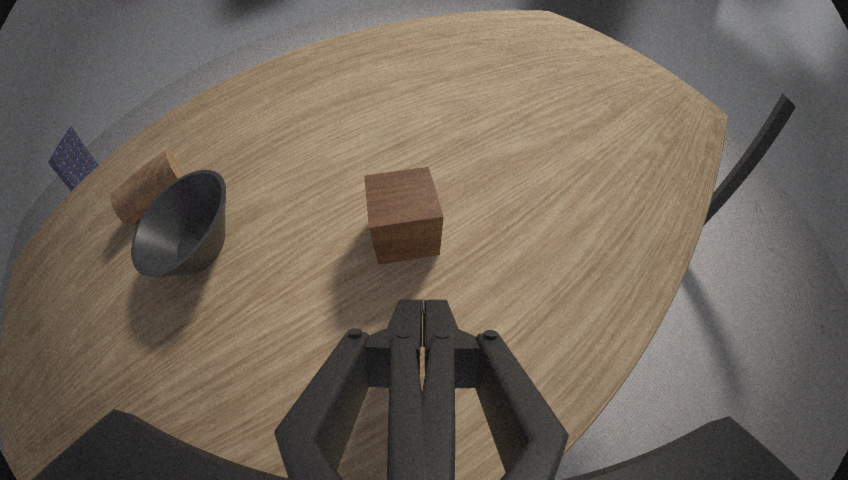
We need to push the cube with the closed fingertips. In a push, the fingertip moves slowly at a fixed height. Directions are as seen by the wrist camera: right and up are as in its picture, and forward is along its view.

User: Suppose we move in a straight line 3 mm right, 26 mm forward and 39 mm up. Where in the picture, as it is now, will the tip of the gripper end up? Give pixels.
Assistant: [428, 228]

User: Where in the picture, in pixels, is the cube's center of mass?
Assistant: [402, 216]

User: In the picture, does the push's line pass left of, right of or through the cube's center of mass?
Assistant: Right of it

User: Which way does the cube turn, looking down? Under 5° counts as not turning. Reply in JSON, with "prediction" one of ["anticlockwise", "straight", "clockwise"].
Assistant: {"prediction": "anticlockwise"}
